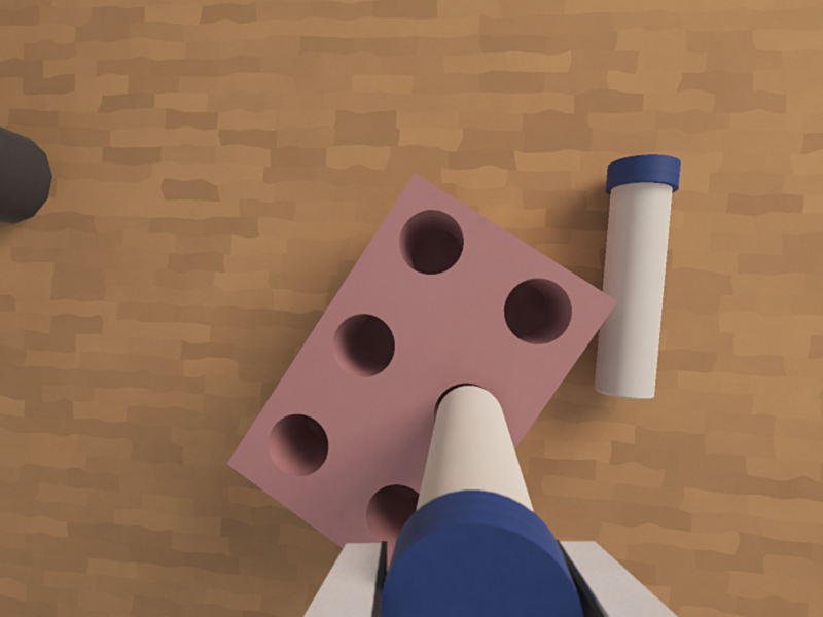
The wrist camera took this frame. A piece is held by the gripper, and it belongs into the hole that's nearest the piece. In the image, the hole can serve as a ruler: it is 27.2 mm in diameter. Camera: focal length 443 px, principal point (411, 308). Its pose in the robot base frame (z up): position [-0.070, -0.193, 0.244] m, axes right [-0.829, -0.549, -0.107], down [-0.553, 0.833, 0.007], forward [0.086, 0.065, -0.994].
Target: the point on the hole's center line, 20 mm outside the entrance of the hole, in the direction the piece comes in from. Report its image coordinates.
(467, 429)
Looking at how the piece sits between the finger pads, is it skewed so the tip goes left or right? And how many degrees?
right, 6.3°
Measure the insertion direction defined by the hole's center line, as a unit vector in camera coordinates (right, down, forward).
[0.11, -0.01, 0.99]
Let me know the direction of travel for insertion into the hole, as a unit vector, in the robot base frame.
[0.00, 0.00, -1.00]
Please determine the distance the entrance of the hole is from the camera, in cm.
19.1 cm
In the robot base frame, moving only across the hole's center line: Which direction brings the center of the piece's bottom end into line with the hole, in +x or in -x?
+x
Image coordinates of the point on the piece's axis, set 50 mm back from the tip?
(471, 466)
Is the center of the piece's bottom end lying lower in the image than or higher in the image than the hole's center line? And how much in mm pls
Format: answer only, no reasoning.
0 mm
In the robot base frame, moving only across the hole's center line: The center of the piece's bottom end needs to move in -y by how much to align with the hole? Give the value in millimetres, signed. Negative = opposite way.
-1
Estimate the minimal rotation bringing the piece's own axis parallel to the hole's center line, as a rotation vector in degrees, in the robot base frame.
[2, 1, 0]
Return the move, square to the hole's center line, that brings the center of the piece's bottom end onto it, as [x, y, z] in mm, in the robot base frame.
[1.2, 0.7, 0.0]
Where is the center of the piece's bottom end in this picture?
(469, 417)
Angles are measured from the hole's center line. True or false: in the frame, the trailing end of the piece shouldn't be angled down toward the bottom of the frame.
True
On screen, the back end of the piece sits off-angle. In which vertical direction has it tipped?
Down
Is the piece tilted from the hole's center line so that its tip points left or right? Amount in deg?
right, 0.6°
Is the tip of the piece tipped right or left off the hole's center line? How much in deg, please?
right, 0.6°
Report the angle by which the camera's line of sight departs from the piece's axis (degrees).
16.3°
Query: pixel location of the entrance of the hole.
(466, 415)
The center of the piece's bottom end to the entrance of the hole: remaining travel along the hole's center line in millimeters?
Unclear when looking along the axis: roughly 0 to 13 mm. A side view would settle it.
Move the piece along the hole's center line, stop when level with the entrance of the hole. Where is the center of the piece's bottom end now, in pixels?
(469, 416)
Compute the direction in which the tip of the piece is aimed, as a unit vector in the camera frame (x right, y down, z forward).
[0.12, -0.04, 0.99]
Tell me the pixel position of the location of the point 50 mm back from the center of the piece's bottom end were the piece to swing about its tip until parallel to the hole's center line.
(473, 460)
